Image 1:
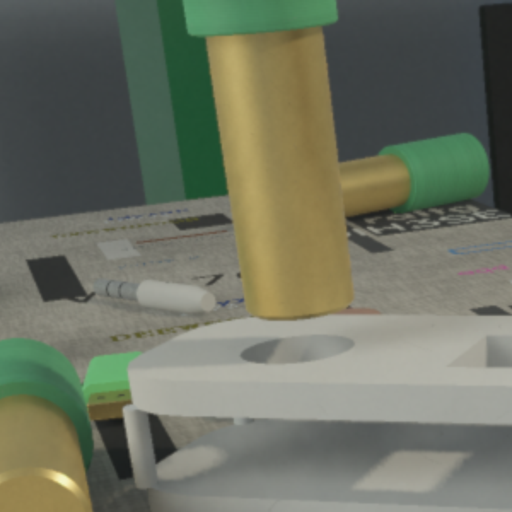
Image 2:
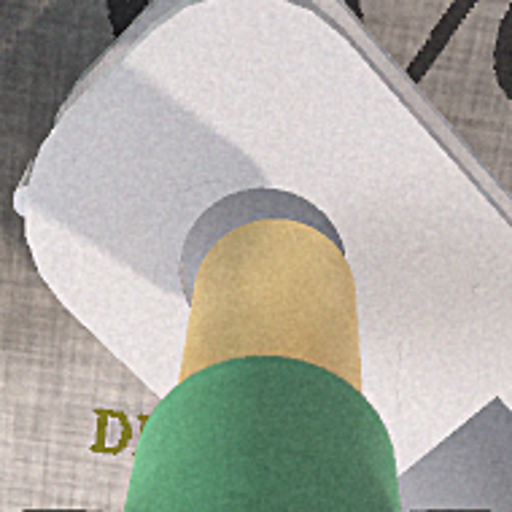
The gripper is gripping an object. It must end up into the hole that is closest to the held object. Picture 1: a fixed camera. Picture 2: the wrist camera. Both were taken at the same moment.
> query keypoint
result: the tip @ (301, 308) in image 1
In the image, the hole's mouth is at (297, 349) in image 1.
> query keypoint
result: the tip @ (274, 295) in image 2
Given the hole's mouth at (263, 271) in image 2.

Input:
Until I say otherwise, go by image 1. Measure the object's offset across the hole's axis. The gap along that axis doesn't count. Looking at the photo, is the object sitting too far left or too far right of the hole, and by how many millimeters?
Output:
Too far right, 1.9 mm
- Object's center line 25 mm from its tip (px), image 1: (285, 194)
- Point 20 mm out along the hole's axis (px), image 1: (286, 259)
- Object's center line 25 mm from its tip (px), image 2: (271, 362)
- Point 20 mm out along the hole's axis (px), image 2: (262, 317)
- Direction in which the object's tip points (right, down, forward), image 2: [0.03, -0.53, 0.85]
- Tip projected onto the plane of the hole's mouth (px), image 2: (275, 275)
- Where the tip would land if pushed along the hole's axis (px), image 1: (306, 348)
